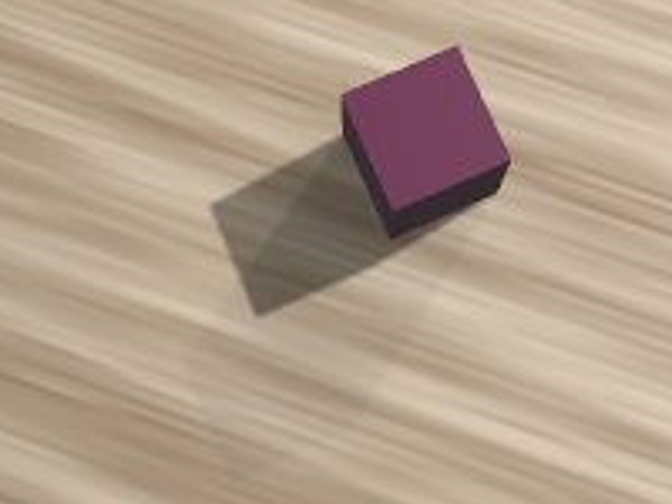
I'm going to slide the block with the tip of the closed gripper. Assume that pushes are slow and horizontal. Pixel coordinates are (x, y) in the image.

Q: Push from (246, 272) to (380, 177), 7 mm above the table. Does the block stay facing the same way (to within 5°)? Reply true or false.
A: true
